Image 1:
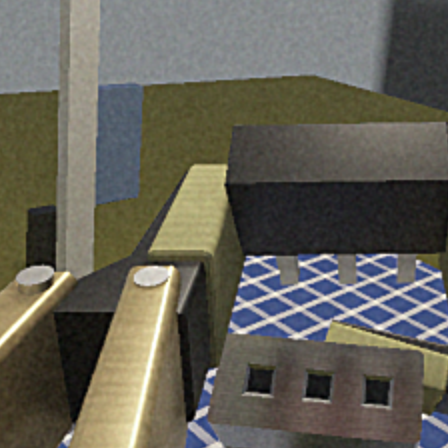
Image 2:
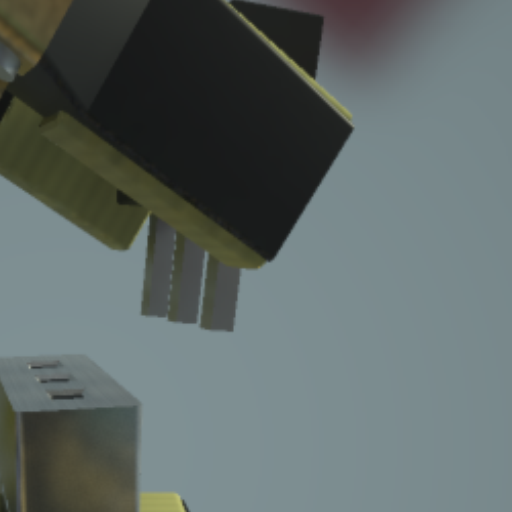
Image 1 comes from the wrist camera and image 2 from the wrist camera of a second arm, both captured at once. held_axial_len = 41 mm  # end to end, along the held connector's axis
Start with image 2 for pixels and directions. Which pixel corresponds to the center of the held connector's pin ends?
[182, 322]

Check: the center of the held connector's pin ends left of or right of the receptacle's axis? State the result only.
Right

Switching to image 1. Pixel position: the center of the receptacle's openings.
[318, 385]

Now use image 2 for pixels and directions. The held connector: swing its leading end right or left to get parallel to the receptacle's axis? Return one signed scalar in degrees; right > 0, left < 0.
4.4

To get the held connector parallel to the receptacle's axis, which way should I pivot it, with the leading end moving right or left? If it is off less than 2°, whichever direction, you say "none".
Right

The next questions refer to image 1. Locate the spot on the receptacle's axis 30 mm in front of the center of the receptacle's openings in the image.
[312, 332]

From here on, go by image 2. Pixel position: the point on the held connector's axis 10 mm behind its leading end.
[188, 258]

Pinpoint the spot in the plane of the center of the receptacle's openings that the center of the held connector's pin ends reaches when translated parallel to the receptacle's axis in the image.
[180, 377]

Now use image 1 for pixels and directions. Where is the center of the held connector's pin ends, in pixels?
[348, 276]

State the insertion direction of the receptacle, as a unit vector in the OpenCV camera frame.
[-0.02, 0.59, 0.80]

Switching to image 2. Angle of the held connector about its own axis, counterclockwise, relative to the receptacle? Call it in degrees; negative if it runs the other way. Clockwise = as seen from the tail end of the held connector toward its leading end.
5.4

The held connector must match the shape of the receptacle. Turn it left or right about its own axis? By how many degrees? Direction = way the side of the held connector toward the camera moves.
5.4° left

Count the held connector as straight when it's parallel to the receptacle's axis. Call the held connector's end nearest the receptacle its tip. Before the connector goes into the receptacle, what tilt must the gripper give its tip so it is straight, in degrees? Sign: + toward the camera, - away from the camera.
-3.7°

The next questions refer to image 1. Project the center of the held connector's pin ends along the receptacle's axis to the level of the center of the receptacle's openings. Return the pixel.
[348, 293]

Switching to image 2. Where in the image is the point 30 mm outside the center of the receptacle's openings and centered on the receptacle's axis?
[52, 186]

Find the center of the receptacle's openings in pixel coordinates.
[55, 377]

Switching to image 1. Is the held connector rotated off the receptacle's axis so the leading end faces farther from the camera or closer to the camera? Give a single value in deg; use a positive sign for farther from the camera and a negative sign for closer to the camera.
-5.5
